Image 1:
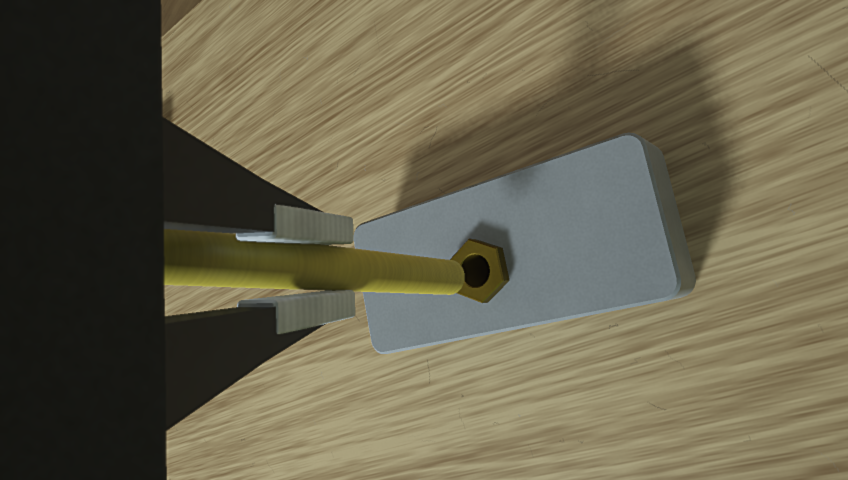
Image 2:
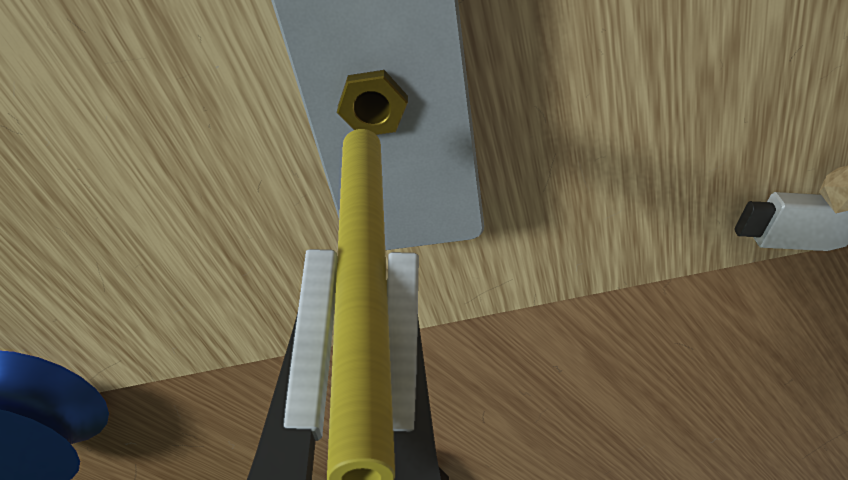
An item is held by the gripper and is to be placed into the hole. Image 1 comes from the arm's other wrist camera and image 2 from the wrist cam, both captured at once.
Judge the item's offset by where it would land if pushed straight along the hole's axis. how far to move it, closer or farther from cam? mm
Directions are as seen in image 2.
closer, 1.5 mm

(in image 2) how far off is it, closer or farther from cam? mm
farther, 1.5 mm

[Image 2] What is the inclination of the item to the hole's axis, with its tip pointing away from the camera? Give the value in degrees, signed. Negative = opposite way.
1

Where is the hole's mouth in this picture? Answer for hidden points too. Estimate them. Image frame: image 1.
[474, 270]

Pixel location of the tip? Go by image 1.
[449, 277]

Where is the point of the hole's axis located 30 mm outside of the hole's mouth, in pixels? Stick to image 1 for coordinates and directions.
[415, 271]

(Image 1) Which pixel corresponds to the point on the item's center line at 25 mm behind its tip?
[391, 272]

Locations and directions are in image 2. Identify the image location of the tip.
[361, 145]

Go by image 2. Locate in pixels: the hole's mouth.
[371, 108]

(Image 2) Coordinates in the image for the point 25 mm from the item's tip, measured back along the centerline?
[361, 207]

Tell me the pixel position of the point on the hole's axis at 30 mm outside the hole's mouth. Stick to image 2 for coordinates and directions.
[365, 173]

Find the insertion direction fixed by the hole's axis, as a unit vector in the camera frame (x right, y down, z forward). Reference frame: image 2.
[-0.02, -0.65, 0.76]

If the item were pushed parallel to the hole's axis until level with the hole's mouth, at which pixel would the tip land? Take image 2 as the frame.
[365, 112]

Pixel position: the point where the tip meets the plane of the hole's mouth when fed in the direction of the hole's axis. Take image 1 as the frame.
[479, 276]

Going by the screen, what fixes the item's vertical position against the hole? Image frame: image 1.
Bring it higher

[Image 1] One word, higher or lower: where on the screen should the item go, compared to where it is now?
higher
